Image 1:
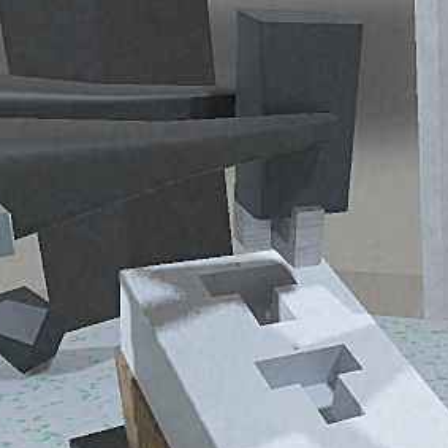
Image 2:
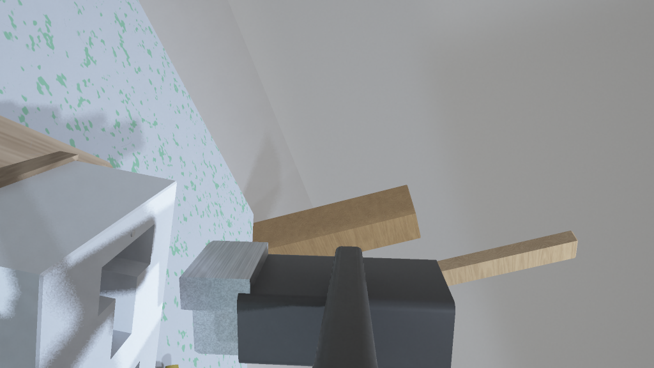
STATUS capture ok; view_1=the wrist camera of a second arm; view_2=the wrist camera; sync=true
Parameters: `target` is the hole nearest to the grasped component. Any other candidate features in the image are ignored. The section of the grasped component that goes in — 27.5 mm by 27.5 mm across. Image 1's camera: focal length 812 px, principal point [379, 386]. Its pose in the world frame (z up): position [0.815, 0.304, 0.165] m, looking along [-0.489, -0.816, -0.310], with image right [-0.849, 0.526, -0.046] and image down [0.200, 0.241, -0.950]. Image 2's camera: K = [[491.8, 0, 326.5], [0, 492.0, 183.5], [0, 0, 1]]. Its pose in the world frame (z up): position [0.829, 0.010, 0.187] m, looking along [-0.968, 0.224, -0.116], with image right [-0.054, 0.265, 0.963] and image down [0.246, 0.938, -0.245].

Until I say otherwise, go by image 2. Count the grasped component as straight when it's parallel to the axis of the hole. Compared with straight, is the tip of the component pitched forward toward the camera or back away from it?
The tip is pitched back away from the camera.
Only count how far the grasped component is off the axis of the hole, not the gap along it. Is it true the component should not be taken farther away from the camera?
Yes
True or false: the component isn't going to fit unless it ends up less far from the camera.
True
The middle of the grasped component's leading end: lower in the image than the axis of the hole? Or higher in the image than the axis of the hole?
higher
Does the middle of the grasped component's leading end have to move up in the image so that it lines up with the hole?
no
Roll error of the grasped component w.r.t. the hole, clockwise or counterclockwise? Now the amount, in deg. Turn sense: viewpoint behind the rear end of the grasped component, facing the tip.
clockwise, 1 degree
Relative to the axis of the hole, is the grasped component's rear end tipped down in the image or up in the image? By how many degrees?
up, 9 degrees
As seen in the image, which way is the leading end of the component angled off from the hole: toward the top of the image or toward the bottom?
bottom
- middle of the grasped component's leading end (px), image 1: [289, 250]
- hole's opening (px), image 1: [259, 295]
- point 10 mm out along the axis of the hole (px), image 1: [262, 269]
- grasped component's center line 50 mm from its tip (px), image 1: [296, 90]
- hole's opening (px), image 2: [126, 296]
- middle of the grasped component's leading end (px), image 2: [197, 301]
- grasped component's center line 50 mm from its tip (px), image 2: [371, 308]
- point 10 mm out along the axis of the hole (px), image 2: [162, 303]
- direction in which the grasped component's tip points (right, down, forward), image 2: [-1.00, -0.03, 0.05]
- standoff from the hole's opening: 17.5 mm
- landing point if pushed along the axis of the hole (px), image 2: [137, 289]
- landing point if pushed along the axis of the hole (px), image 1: [282, 295]
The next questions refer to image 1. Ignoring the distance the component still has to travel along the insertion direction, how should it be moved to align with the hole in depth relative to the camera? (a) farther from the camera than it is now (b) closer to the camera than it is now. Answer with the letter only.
b
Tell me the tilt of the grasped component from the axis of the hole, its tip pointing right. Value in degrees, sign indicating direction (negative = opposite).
5
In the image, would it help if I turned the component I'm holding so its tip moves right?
No
